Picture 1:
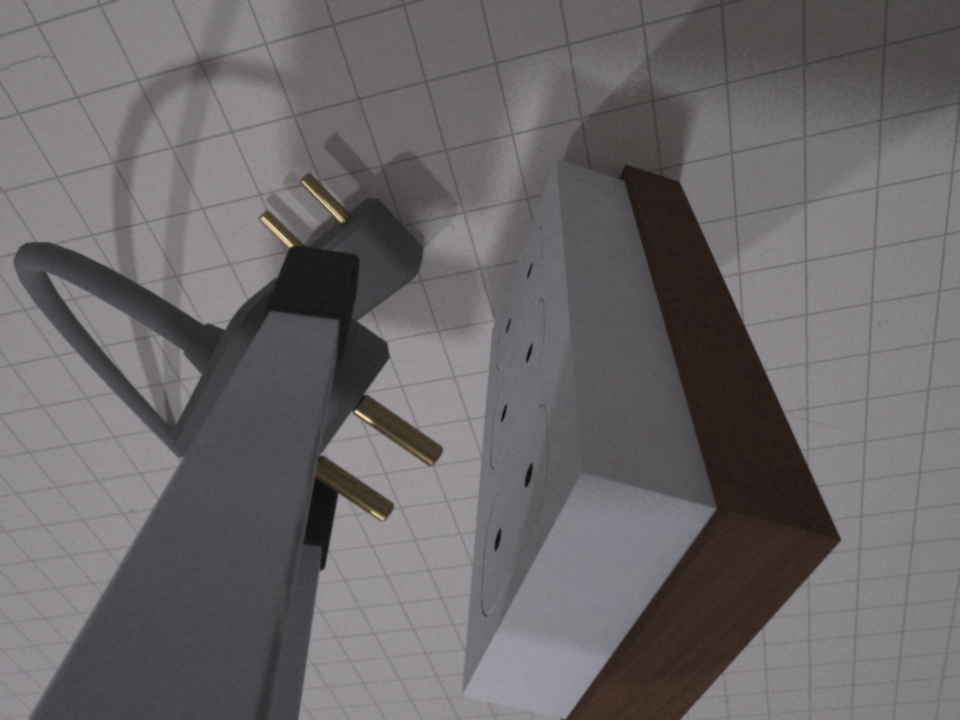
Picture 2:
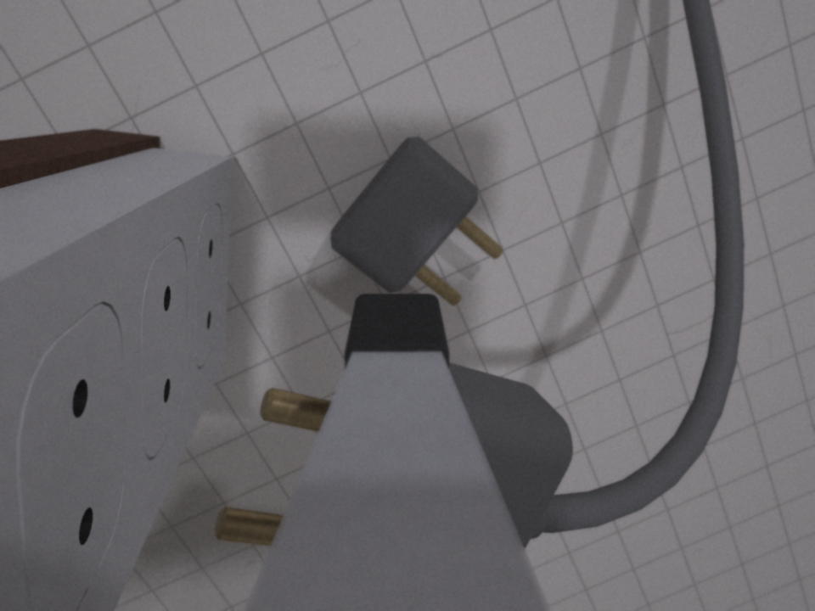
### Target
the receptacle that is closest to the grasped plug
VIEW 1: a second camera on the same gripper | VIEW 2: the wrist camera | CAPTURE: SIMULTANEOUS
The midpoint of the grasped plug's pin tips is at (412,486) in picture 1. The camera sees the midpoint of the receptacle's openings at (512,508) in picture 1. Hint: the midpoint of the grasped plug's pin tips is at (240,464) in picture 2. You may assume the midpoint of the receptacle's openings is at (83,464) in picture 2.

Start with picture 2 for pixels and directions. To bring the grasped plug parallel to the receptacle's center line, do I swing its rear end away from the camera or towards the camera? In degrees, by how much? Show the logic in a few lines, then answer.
If it were straight, the grasped plug would be seen about 84° from end-on
It's seen about 102° from end-on
Its rear end leans 102 - 84 = 18° away from the camera, so its tip points towards the camera
So: 18° towards

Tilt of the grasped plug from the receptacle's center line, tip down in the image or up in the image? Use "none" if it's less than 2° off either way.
up
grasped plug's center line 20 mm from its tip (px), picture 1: (326,427)
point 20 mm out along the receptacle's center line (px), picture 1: (413,483)
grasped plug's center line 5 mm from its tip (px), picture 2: (277,470)
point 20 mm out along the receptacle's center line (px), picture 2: (242,472)
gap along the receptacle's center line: 19.8 mm
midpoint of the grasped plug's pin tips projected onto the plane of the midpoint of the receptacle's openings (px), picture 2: (83,456)
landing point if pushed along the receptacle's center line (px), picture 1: (510,512)
